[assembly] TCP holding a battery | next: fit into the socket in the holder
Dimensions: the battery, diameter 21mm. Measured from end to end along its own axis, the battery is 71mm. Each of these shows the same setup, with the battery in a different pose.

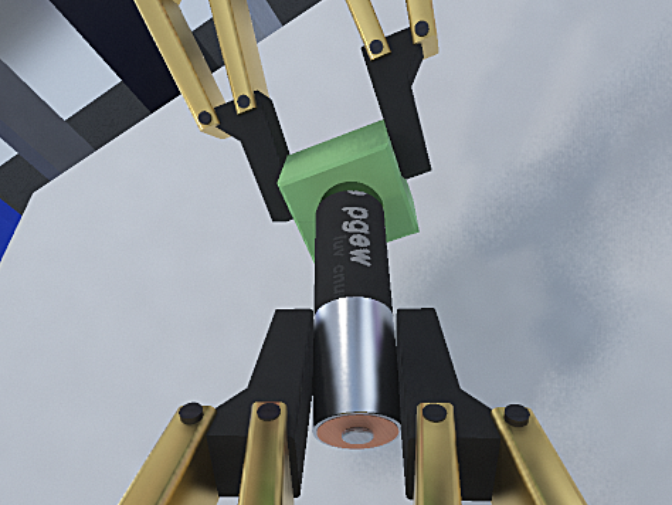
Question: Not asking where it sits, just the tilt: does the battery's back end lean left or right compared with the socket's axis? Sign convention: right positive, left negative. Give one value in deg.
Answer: 4

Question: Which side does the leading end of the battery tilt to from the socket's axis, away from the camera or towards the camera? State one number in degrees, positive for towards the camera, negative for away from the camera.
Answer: 22

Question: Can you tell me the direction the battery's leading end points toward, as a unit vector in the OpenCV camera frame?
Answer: [-0.01, -0.79, 0.62]

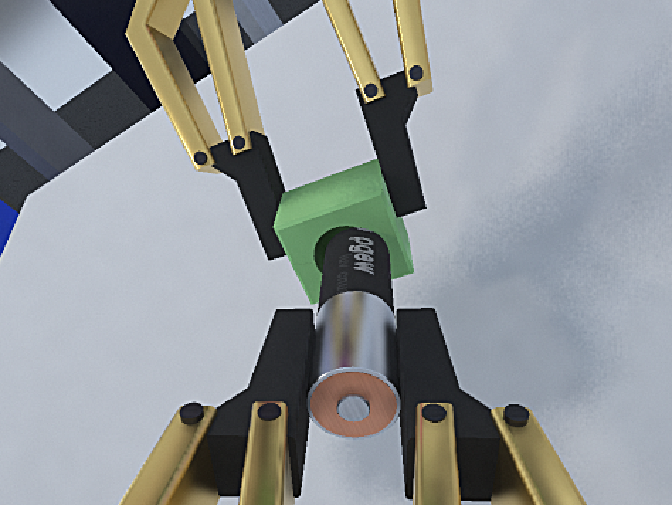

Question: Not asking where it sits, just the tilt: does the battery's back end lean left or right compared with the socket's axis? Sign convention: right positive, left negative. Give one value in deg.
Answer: -1

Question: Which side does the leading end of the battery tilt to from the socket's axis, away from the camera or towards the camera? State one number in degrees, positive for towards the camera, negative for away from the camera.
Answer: -1

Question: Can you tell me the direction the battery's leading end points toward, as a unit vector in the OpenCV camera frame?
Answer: [0.05, -0.50, 0.86]

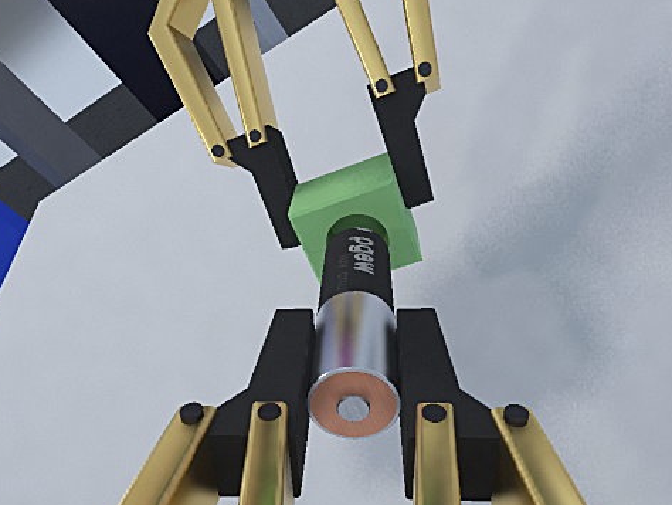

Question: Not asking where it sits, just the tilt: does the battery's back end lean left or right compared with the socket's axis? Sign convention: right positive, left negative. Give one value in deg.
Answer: 0

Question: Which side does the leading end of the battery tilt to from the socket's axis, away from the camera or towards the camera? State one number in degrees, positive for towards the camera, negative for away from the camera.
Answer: 0

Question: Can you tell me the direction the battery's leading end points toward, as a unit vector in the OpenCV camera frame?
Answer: [0.05, -0.50, 0.86]

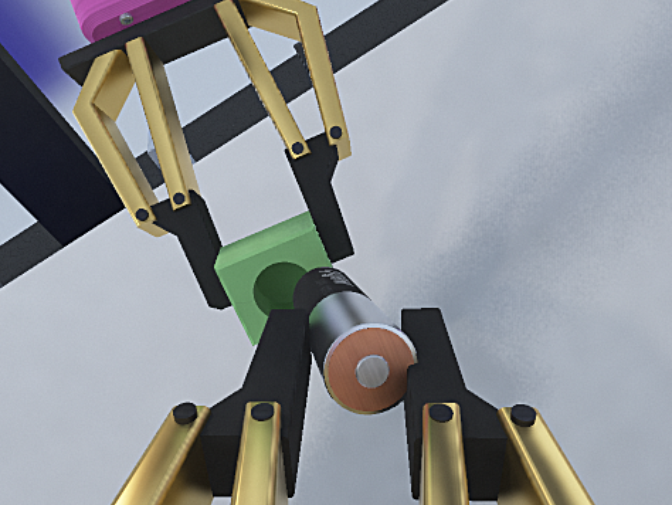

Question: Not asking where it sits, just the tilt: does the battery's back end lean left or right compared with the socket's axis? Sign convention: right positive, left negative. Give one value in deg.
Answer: 4

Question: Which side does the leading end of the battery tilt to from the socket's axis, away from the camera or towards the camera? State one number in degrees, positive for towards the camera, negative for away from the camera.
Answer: -6

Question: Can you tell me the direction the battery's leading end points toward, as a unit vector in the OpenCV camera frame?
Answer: [-0.16, -0.19, 0.97]

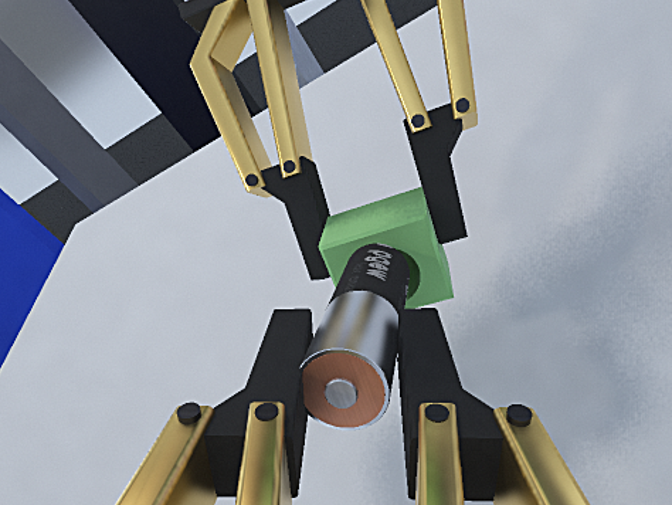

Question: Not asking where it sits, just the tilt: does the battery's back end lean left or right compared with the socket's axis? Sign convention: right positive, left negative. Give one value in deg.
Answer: -4

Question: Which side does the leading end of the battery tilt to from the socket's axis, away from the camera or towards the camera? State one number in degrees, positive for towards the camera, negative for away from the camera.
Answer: -4

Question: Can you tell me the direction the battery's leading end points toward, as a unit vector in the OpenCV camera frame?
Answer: [0.19, -0.38, 0.91]

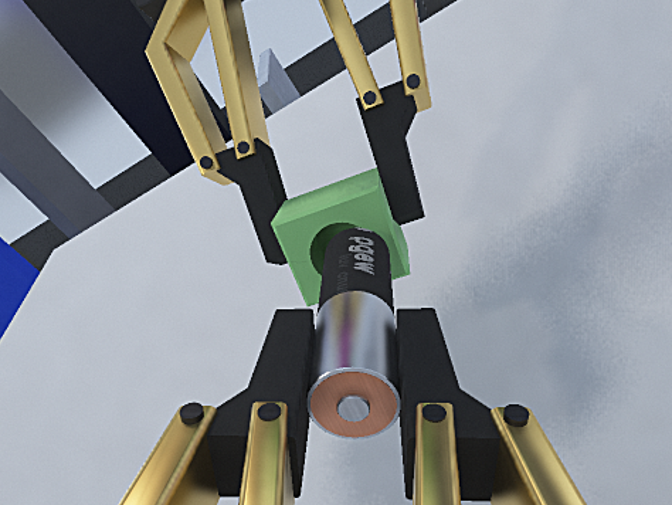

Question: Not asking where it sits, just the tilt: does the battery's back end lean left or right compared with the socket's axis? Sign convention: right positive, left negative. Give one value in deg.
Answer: 3

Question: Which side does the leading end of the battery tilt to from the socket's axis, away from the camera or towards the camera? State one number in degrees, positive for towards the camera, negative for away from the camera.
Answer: 7

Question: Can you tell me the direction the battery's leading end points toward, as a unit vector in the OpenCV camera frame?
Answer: [0.05, -0.50, 0.86]

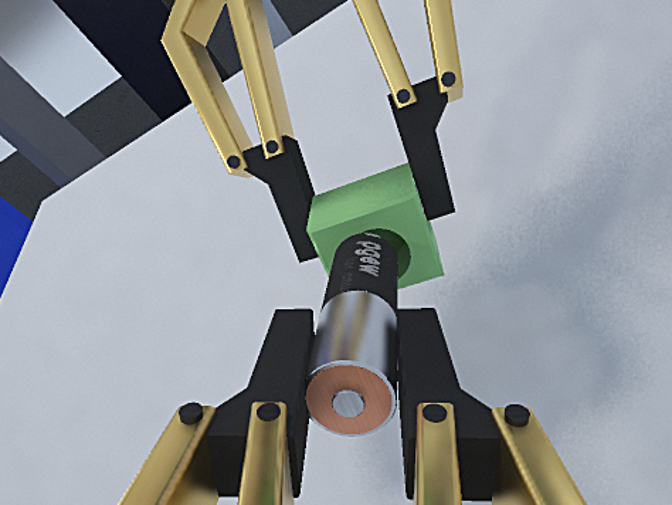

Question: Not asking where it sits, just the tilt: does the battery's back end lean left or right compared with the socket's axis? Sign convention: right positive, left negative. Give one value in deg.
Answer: -3

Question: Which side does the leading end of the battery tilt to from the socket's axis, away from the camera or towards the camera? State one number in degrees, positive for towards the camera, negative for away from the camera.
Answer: -3

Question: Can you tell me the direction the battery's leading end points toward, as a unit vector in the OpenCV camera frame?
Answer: [0.11, -0.46, 0.88]

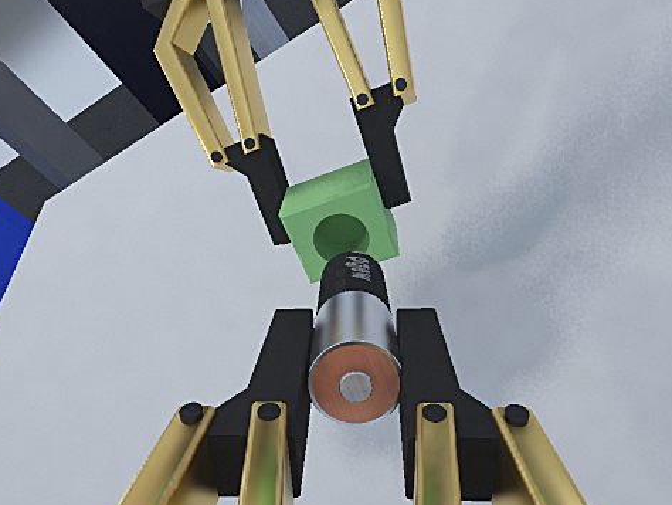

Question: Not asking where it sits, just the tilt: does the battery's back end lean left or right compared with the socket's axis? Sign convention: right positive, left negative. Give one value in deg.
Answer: 1

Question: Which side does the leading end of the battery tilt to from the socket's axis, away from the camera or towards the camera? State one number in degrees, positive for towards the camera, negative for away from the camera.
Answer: -12

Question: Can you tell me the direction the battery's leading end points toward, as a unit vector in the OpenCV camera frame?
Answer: [0.03, -0.32, 0.95]
